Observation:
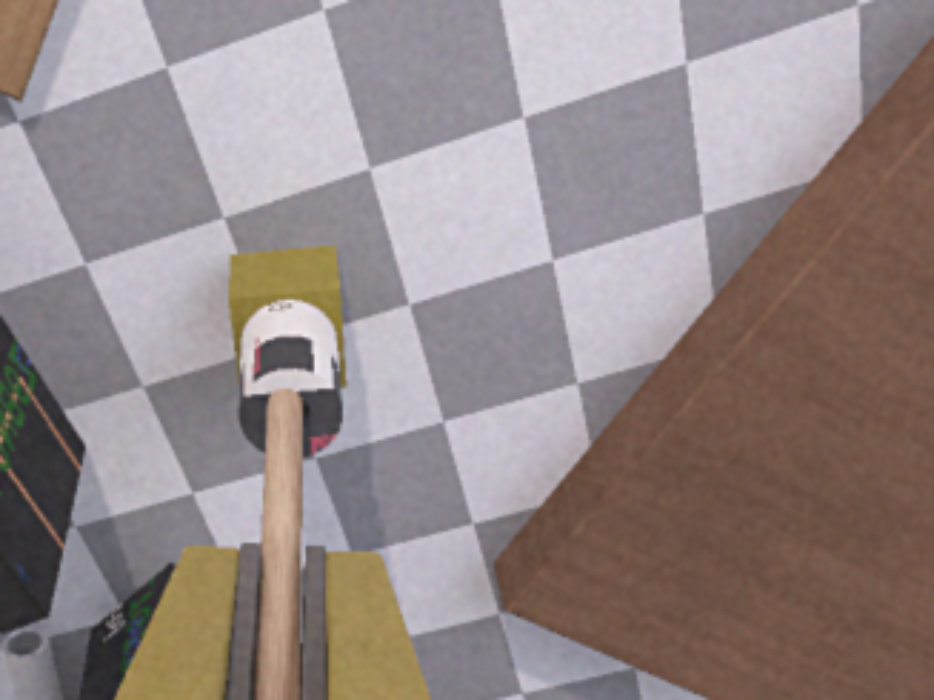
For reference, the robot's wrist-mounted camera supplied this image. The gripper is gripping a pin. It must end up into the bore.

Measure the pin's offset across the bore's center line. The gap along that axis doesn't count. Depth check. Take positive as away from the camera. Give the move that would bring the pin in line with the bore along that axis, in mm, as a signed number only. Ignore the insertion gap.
+3
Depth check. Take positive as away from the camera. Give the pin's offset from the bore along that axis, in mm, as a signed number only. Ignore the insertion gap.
-3
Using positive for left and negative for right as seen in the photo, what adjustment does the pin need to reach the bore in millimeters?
-1 mm
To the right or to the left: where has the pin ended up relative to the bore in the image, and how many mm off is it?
To the left, 1 mm
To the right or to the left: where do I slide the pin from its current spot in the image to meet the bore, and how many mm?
To the right, 1 mm
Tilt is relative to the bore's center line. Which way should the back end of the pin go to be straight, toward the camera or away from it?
Away from the camera, by 4°.
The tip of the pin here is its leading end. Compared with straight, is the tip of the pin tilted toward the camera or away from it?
The tip is tilted 4° away from the camera.
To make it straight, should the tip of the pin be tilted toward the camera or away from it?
The tip should be tilted 4° toward the camera.
